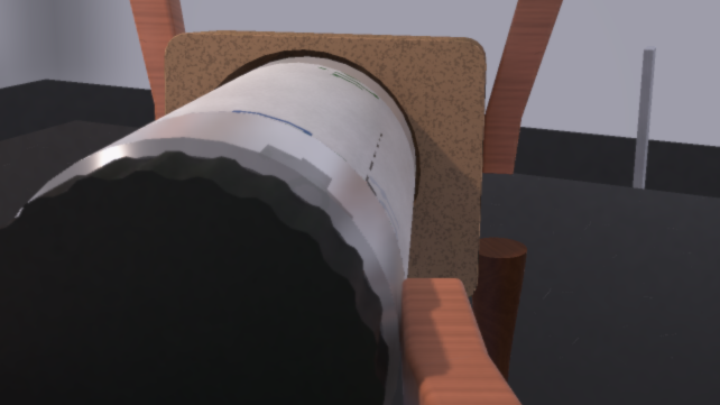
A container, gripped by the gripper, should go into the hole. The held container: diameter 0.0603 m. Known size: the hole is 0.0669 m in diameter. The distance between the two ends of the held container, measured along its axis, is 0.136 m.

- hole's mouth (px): (302, 167)
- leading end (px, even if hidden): (308, 163)
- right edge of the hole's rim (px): (420, 170)
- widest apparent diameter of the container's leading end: 201 px
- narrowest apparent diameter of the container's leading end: 193 px
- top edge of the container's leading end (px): (306, 63)
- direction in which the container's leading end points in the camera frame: [0.05, -0.17, 0.98]
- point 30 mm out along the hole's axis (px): (278, 189)
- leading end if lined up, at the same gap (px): (300, 169)
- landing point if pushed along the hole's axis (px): (310, 162)
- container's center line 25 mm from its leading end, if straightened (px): (288, 180)
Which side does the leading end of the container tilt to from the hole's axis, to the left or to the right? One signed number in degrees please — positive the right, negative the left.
-3
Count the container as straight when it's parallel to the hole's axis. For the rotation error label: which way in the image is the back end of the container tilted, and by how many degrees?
Right, 3°
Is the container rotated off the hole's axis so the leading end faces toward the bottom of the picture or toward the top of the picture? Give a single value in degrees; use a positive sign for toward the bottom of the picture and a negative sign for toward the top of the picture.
-2
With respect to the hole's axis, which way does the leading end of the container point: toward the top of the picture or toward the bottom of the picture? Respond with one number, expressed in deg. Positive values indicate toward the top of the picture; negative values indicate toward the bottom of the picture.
2
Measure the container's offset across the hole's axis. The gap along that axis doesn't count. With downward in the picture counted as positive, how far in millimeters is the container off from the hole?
-1.7 mm
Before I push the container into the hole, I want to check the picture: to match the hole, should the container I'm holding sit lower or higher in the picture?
lower
